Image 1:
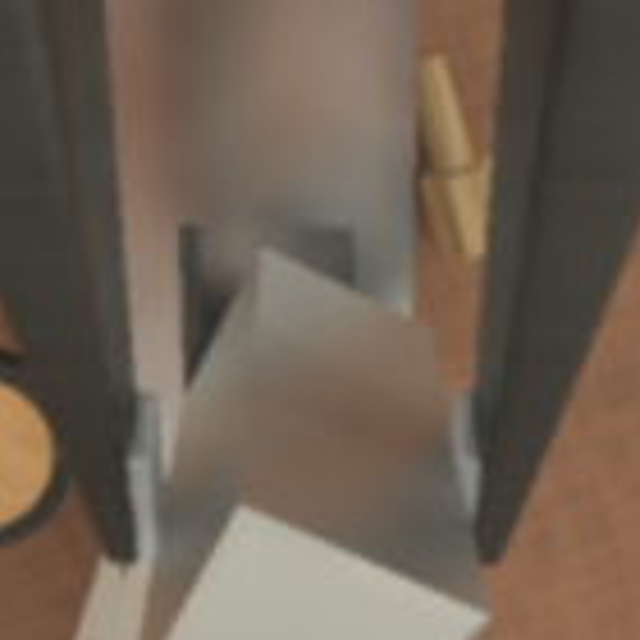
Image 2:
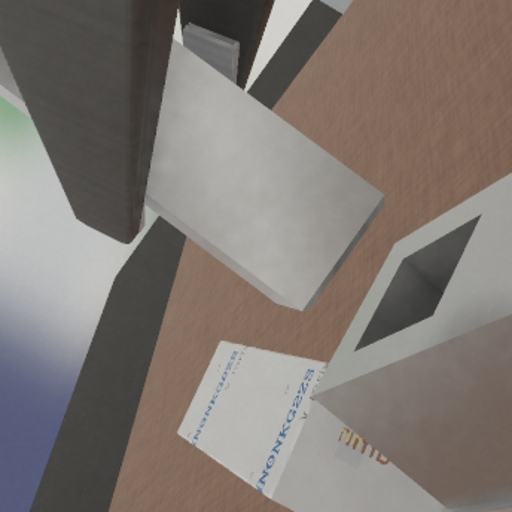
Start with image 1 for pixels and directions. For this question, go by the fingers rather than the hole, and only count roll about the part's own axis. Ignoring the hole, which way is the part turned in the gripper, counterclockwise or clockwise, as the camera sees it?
It's turned clockwise in the gripper.
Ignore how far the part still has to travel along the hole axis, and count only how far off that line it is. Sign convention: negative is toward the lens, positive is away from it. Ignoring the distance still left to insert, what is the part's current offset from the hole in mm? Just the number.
1
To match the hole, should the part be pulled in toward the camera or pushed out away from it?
Pulled in
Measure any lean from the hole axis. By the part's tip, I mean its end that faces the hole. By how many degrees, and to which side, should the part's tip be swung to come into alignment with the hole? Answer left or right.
2 degrees, right
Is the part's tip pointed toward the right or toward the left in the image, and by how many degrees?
Toward the left, 2°
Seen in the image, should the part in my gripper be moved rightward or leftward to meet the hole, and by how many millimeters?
Leftward, 5 mm
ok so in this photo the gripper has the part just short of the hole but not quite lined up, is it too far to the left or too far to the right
too far to the right
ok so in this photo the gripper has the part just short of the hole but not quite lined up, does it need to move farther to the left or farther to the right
farther to the left
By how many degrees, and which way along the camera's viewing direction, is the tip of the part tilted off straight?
3° toward the camera
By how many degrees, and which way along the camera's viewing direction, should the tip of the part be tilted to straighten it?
3° away from the camera
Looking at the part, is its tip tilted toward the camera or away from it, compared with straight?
toward
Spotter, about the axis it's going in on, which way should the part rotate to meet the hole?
Counterclockwise
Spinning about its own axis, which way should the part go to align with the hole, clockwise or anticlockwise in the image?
It should go anticlockwise.
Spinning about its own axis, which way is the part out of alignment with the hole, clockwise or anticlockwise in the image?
It's out clockwise.
